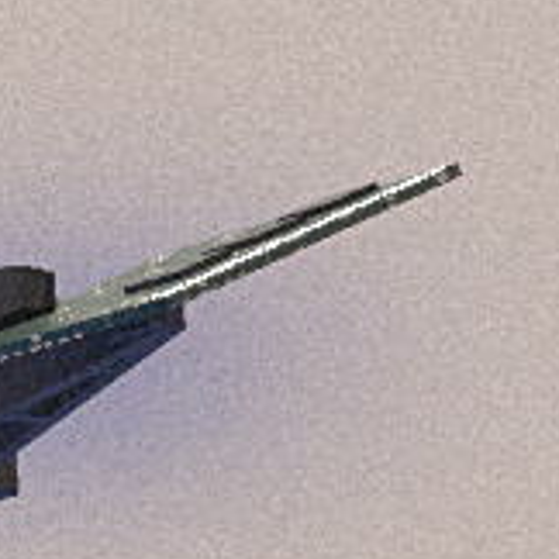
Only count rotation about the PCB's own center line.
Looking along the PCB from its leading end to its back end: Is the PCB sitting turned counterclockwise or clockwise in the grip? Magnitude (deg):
23° counterclockwise
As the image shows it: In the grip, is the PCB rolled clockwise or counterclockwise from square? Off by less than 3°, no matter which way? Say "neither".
Counterclockwise
